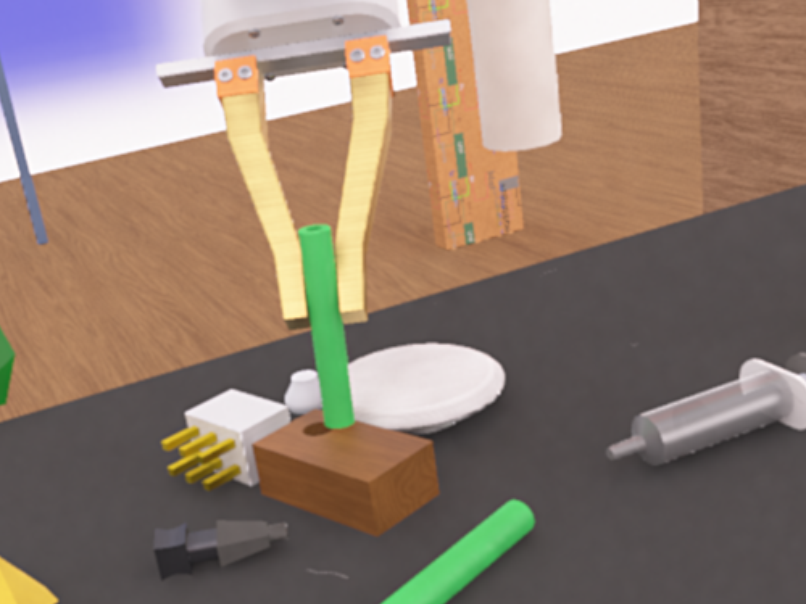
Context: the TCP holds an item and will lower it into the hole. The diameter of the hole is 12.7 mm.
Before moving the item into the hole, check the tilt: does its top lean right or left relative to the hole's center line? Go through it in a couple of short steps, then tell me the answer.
Leading end at (339, 421)
50 mm back along its center line: (324, 303)
If it were straight, that would be at (320, 304)
The difference has a component of 4.1 px right
At about 2.61 px/mm, that's 4.1 / 2.61 = 1.6 mm
Its top leans asin(1.6 / 50) = 2° that way, so its leading end points left
Answer: Right

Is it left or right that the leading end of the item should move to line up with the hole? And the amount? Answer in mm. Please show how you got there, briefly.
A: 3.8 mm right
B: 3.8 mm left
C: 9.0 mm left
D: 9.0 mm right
Leading end at (339, 421), hole at (318, 428)
Gap along the axis ≈ 0.7 mm
Pushed straight in, it lands at (340, 423)
Its miss has a component of 22.6 px right
Scale that way ≈ 2.51 px/mm
Offset = 22.6 / 2.51 = 9.0 mm
Answer: C

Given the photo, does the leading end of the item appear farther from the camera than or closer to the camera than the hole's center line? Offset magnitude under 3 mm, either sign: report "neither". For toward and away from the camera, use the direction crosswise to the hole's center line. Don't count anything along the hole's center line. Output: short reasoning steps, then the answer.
Leading end at (339, 421), hole at (318, 428)
Gap along the axis ≈ 0.7 mm
Pushed straight in, it lands at (340, 423)
Its miss has a component of 1.6 px farther from the camera
Scale that way ≈ 1.07 px/mm
Offset = 1.6 / 1.07 = 1.5 mm
Answer: neither

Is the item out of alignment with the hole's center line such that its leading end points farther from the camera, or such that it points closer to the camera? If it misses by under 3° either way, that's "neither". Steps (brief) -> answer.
Leading end at (339, 421)
50 mm back along its center line: (324, 303)
If it were straight, that would be at (320, 304)
The difference has a component of 0.8 px farther from the camera
At about 0.85 px/mm, that's 0.8 / 0.85 = 0.9 mm
Its top leans asin(0.9 / 50) = 1° that way, so its leading end points closer to the camera
Answer: neither

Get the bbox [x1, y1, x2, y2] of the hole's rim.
[302, 421, 333, 436]

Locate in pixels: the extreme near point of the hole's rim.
(319, 435)

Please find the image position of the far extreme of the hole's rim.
(317, 422)

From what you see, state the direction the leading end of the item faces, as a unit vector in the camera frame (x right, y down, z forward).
[0.12, 0.92, 0.36]
